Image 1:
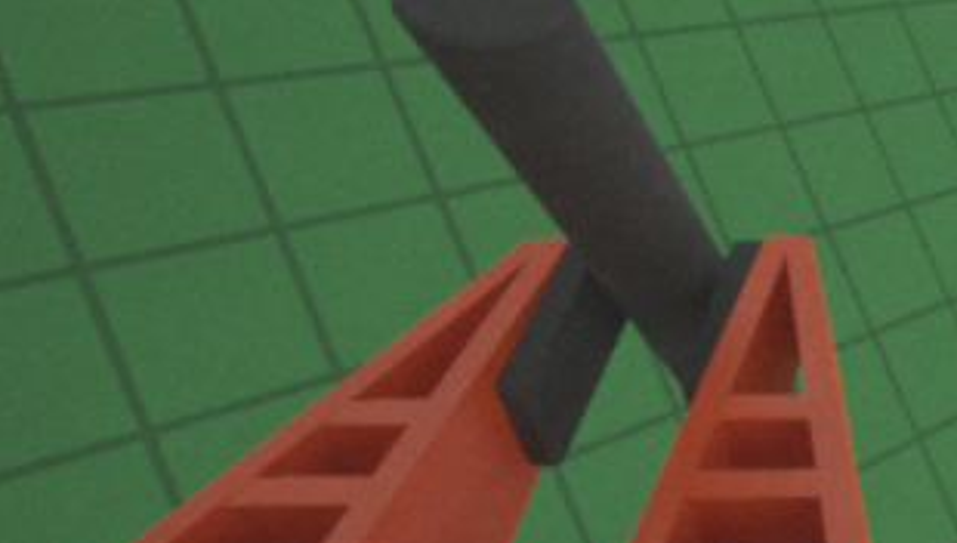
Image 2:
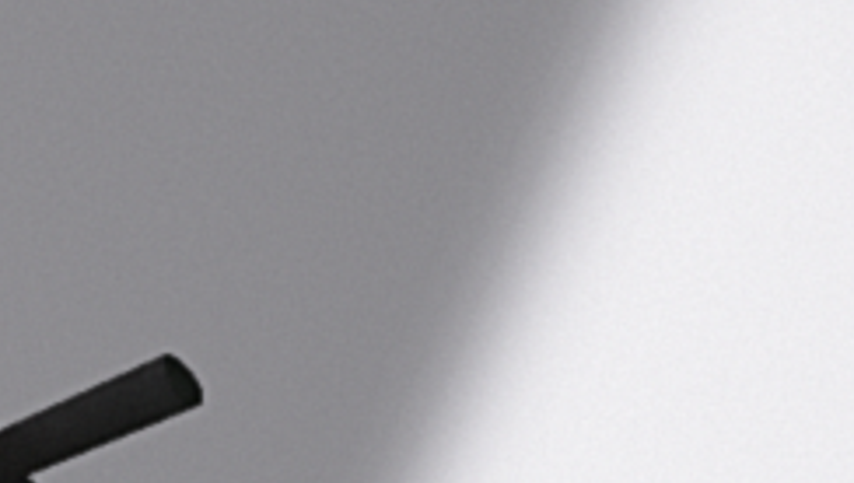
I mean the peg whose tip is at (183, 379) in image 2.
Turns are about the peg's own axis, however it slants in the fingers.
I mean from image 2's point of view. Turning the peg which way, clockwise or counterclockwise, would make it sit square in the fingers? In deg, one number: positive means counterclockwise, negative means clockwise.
-8
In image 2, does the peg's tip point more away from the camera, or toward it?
toward
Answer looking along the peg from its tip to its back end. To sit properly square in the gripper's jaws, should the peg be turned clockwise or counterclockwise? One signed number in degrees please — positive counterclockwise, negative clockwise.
-8
